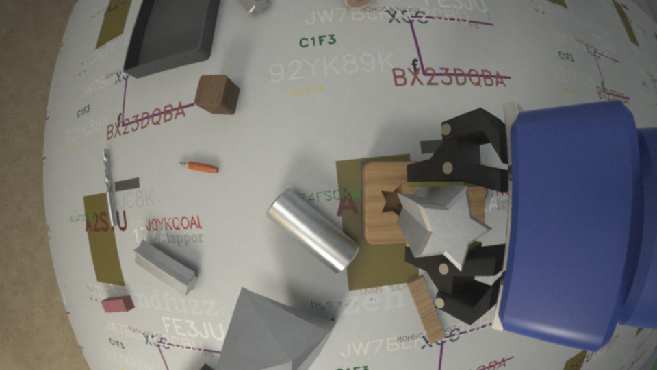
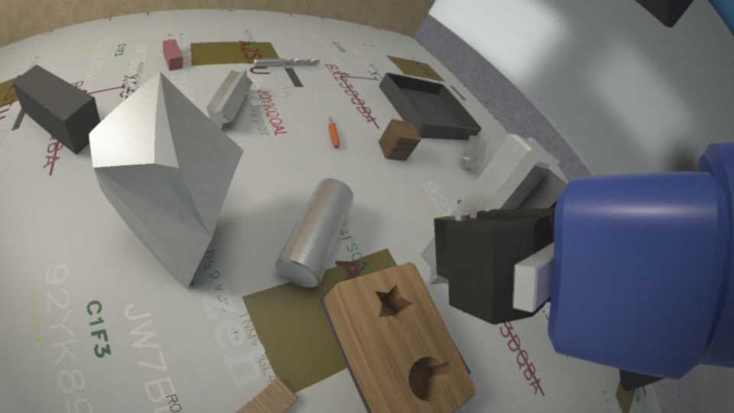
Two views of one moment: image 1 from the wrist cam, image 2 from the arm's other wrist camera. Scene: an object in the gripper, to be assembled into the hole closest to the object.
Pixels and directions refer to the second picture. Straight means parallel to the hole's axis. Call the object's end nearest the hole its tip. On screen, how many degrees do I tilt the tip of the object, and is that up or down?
8°, up

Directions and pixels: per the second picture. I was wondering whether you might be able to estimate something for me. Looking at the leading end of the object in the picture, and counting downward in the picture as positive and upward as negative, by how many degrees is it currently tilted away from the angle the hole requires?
+8°

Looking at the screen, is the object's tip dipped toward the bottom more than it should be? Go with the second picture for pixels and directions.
Yes
